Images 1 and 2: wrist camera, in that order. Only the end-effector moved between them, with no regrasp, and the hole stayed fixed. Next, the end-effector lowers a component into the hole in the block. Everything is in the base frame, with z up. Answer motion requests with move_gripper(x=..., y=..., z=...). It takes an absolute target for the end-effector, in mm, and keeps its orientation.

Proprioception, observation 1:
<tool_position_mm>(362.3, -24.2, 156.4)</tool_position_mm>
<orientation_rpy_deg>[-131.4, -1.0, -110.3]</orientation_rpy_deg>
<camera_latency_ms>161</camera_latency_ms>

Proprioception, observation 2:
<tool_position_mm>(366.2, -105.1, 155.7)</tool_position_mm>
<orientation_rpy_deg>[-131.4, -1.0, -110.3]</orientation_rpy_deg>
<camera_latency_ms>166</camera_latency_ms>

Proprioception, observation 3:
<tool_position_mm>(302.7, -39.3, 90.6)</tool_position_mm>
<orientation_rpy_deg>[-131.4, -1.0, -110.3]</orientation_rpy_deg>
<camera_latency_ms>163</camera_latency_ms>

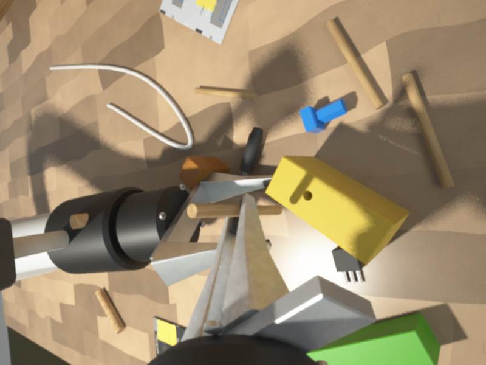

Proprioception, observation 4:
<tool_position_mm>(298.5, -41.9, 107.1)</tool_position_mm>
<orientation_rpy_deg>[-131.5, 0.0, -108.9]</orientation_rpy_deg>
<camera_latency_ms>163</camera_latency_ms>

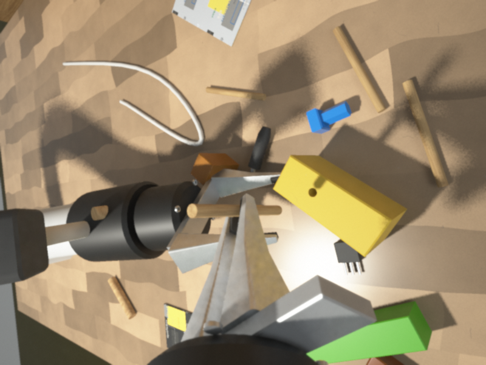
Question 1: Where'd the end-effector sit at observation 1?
(362.3, -24.2, 156.4)

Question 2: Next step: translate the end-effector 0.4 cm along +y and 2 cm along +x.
move_gripper(x=318.5, y=-37.9, z=107.1)
